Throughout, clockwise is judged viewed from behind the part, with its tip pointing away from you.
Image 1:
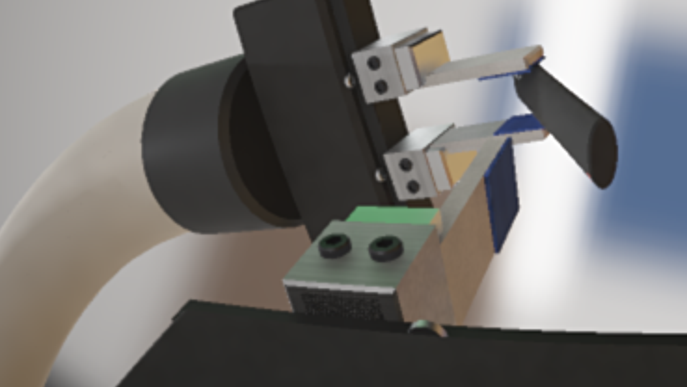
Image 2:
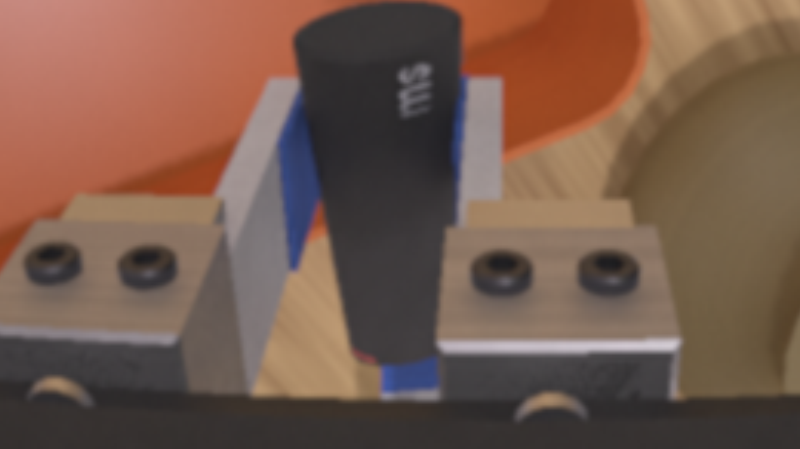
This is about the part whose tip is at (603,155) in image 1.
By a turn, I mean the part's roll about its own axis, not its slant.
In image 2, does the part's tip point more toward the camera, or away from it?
away
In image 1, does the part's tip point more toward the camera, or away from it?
toward
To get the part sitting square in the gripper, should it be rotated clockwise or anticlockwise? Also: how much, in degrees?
clockwise, 12°
